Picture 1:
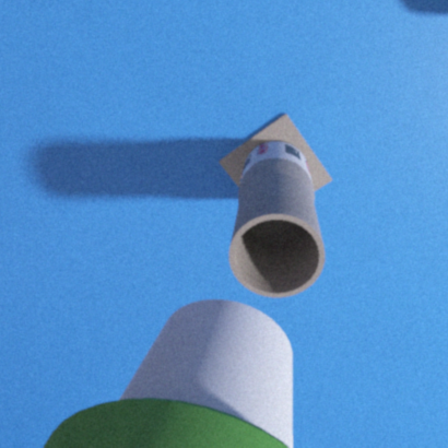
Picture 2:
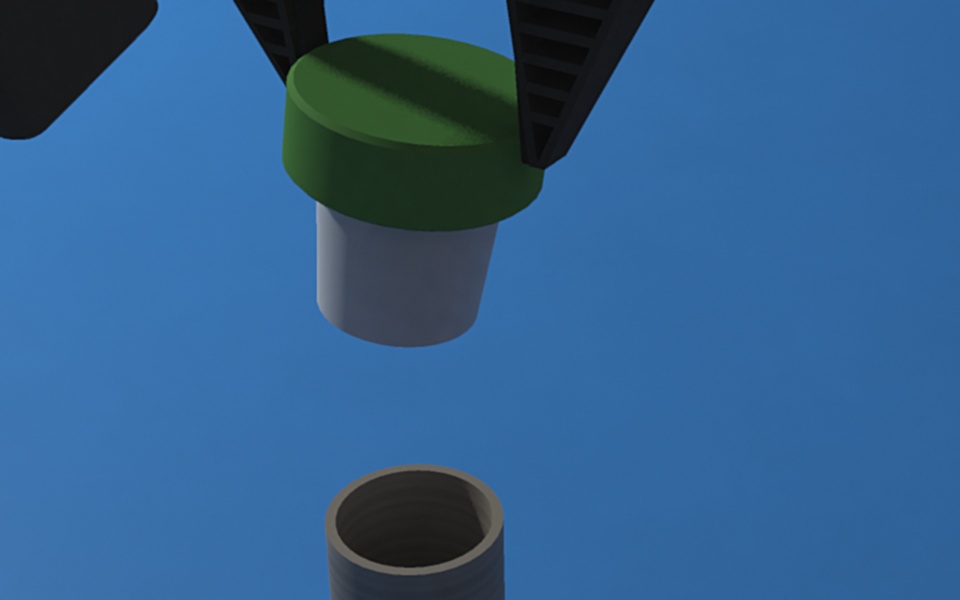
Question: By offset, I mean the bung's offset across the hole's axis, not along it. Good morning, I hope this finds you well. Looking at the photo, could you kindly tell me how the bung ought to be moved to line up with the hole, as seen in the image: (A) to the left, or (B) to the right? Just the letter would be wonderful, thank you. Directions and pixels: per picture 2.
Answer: B
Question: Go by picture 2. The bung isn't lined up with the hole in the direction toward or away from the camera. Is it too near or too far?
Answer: Too near
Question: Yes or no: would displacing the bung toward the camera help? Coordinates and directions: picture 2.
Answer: No
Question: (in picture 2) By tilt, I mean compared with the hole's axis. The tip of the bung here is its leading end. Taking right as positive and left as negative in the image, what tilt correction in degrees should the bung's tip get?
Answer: 7.9°
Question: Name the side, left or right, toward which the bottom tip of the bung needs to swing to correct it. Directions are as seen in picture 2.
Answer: right
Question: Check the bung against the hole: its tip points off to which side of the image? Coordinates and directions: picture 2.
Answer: Left
